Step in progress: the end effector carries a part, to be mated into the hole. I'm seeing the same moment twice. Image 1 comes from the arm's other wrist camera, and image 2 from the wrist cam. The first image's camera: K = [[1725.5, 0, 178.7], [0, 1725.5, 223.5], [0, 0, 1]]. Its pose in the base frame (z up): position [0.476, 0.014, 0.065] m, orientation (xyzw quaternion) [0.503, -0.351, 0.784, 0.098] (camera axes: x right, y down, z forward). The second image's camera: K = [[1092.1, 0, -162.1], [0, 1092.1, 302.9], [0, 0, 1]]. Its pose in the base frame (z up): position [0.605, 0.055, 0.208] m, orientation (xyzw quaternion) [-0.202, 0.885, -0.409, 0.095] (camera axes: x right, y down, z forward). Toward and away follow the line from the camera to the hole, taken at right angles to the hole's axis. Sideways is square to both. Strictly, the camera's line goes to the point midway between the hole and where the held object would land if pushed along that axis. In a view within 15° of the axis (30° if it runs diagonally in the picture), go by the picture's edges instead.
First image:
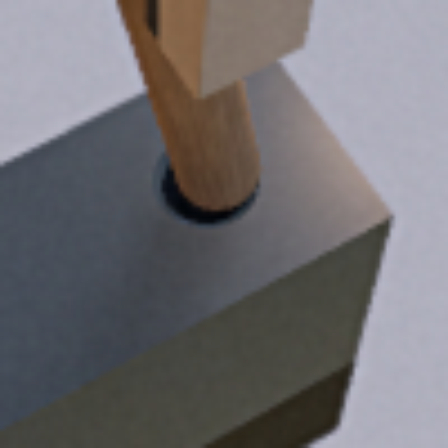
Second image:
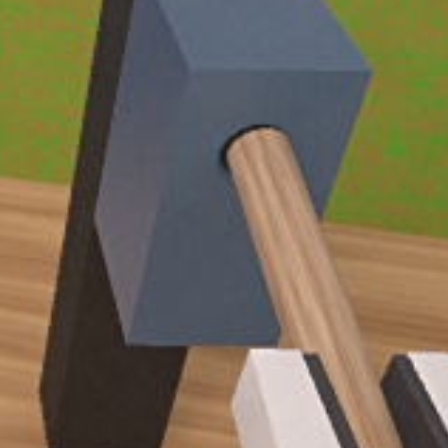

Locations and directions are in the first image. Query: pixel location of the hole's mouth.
(205, 180)
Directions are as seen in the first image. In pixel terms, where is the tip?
(218, 170)
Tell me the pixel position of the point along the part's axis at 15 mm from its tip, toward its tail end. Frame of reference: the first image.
(202, 110)
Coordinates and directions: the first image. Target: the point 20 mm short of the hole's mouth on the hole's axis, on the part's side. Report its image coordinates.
(211, 80)
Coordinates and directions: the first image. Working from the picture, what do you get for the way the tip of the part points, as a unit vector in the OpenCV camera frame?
[0.13, 0.36, 0.92]
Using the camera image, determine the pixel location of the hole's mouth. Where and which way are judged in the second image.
(253, 156)
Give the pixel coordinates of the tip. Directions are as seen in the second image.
(258, 151)
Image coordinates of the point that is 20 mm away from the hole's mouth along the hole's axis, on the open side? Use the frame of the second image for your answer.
(290, 233)
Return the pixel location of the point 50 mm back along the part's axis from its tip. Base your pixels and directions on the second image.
(351, 424)
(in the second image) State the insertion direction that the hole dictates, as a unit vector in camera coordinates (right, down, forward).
[0.03, -0.65, 0.76]
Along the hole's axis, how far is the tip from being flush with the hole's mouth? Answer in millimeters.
1 mm
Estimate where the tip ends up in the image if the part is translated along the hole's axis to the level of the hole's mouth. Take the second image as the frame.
(256, 148)
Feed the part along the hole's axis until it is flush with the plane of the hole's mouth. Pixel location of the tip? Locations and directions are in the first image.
(218, 174)
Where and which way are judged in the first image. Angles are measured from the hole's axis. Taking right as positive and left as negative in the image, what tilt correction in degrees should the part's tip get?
-8°
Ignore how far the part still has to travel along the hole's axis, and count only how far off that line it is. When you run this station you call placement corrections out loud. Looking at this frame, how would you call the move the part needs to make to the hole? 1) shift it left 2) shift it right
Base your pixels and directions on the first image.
1
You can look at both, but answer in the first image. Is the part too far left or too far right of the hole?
right
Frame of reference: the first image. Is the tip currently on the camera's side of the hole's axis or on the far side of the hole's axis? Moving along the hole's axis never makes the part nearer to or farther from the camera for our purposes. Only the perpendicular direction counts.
Far side
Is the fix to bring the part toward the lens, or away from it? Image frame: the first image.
Toward the lens, 1 mm.
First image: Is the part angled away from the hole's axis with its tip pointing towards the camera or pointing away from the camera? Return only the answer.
Away
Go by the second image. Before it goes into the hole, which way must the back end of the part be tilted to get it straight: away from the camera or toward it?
The back end must be tilted 9° toward the camera.
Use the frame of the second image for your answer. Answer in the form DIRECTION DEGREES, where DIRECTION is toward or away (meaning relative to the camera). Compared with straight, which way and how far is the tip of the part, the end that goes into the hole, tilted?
toward 9
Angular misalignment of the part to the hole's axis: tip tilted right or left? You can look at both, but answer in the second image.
Right
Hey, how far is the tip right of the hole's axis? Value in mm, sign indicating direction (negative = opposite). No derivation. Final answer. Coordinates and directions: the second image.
1
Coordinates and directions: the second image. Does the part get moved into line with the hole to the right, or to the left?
left
